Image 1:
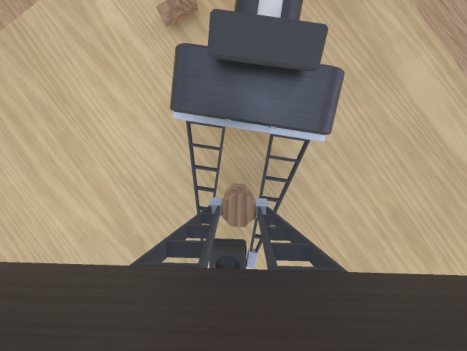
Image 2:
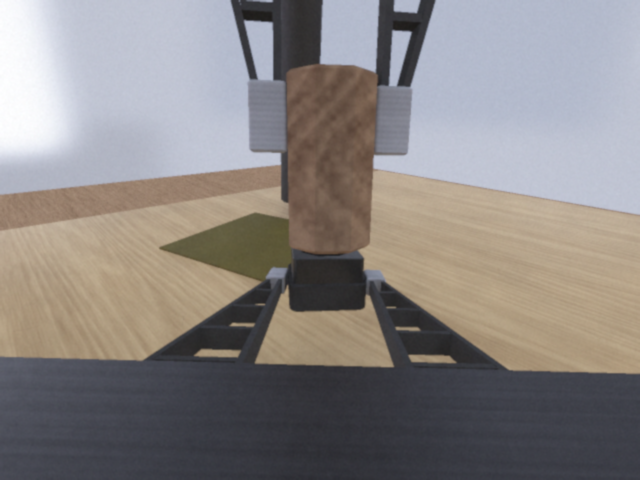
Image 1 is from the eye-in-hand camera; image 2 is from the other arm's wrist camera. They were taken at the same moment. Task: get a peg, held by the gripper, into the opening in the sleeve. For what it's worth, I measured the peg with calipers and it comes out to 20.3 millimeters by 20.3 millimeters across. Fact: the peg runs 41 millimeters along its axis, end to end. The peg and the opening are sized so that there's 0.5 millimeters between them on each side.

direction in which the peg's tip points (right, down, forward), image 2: [-0.01, 0.97, 0.25]
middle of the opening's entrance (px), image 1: (227, 267)

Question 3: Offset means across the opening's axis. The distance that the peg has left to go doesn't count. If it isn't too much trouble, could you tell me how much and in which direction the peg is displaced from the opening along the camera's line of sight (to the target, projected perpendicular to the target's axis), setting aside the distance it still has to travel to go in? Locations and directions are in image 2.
71 mm toward the camera

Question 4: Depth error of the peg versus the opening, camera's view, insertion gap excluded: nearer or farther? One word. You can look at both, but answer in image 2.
nearer
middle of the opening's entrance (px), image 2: (325, 249)
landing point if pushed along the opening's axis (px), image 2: (325, 314)
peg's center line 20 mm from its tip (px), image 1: (238, 202)
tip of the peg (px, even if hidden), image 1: (238, 196)
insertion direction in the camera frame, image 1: [0.03, -0.16, 0.99]
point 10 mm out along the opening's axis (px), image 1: (226, 274)
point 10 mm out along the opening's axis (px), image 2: (325, 229)
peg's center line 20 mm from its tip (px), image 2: (329, 165)
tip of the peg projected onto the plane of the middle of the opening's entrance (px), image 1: (238, 190)
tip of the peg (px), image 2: (327, 243)

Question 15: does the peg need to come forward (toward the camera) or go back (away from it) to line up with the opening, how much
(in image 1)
back, 71 mm

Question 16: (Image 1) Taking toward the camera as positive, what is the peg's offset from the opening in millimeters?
71 mm

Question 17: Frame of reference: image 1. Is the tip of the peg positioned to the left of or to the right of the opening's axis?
right

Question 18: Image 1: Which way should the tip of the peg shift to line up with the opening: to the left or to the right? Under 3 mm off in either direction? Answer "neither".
left

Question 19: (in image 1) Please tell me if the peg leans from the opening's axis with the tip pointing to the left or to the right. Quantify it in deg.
1° left
